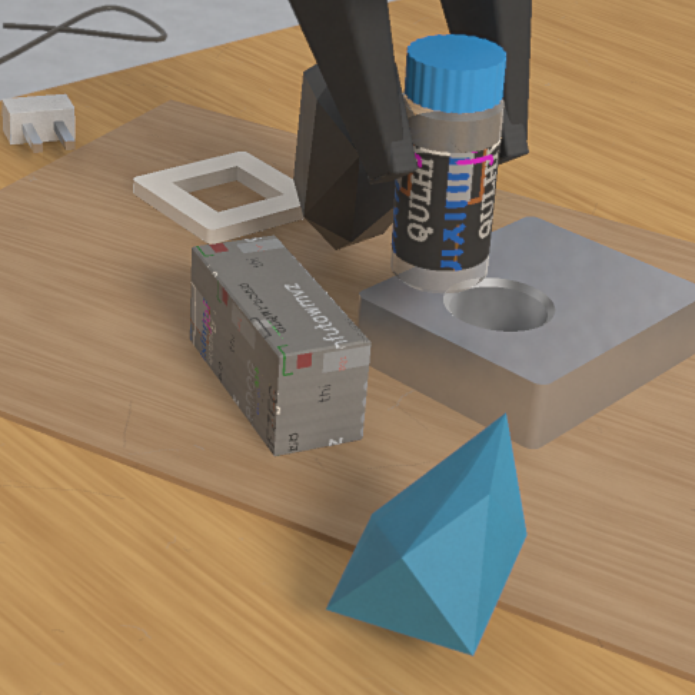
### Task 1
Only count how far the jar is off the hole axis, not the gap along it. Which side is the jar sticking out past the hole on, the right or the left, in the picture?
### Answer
left
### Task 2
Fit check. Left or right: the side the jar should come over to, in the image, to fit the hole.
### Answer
Right
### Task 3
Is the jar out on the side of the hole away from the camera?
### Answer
No
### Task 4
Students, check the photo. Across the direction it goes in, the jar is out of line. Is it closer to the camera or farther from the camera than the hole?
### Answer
Closer
